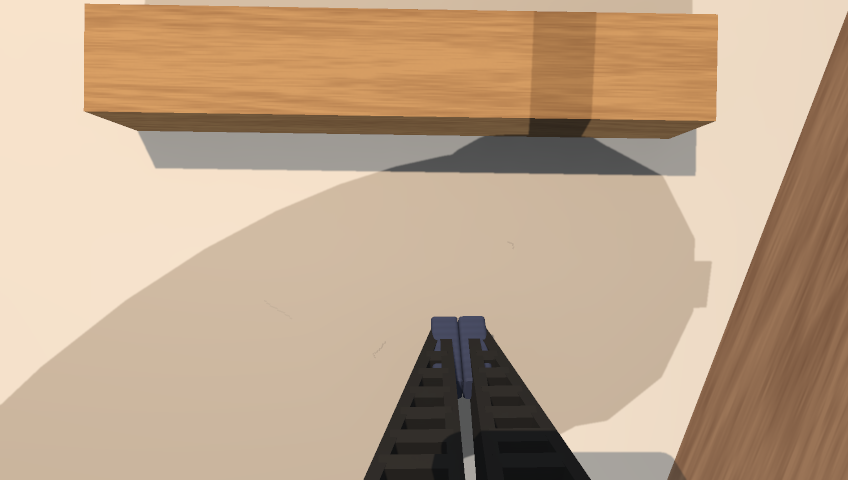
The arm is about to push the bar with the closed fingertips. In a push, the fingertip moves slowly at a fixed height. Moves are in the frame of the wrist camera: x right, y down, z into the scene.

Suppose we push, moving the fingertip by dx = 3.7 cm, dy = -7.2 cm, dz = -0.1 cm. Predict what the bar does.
It slides, and turns counterclockwise by about 15° (seen from above).

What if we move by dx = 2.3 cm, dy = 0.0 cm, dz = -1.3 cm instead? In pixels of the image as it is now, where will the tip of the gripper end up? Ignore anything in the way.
(552, 333)

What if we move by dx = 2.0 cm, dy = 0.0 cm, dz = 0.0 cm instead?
(532, 325)
